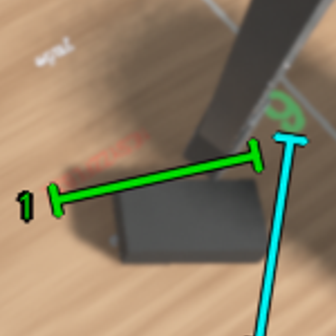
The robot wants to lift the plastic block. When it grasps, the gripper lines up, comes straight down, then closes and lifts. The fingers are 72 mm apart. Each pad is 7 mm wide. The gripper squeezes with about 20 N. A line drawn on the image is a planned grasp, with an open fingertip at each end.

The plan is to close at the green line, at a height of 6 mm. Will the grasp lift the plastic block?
No
